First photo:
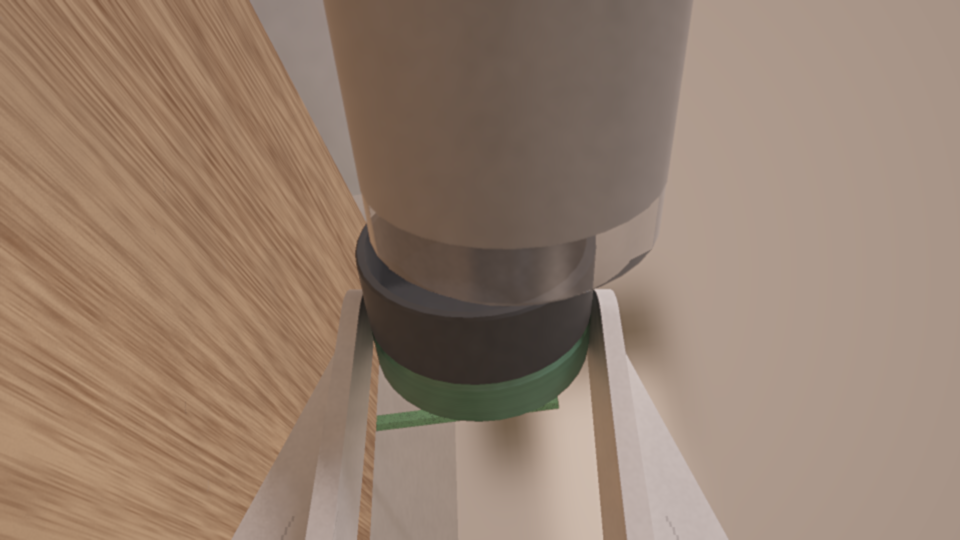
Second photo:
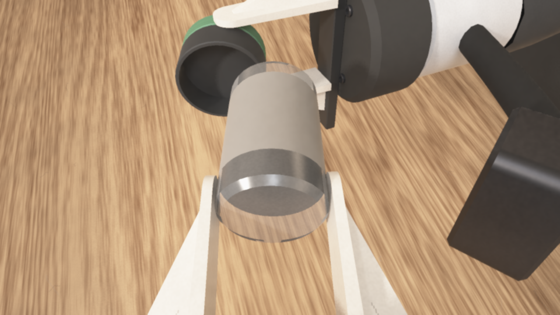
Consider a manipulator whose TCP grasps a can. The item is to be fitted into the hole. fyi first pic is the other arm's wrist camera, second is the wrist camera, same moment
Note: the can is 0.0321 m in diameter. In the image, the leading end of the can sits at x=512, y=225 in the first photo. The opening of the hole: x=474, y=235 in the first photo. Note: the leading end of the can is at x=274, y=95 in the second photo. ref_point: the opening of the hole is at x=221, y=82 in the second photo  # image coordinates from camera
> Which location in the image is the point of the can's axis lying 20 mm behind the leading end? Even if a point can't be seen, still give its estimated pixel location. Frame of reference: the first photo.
x=508, y=47

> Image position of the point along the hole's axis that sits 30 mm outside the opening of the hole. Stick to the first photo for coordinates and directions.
x=460, y=47

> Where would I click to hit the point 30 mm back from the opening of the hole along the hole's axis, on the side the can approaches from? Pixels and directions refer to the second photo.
x=215, y=131

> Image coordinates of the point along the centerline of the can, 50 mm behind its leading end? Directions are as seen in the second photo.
x=272, y=203

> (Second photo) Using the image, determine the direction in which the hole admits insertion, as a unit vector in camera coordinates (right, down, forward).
[-0.04, -0.73, 0.68]

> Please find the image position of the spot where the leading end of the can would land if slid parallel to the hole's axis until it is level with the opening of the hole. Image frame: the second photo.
x=272, y=69

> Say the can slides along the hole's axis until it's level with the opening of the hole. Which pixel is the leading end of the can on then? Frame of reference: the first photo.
x=515, y=333

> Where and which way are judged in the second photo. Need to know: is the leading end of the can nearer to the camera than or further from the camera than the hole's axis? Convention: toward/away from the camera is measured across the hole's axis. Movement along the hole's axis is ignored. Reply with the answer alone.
nearer

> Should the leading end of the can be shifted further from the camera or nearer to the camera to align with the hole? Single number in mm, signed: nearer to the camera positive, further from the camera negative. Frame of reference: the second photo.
-8

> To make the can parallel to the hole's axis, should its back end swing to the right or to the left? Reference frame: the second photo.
right

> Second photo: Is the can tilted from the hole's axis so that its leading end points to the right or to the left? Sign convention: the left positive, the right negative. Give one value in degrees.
-2

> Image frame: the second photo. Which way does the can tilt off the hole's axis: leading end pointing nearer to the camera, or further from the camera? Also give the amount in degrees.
0°

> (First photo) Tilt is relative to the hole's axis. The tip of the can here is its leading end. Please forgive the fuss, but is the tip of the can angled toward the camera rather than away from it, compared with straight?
Yes

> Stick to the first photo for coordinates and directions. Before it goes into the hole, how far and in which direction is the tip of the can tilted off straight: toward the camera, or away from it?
2° toward the camera
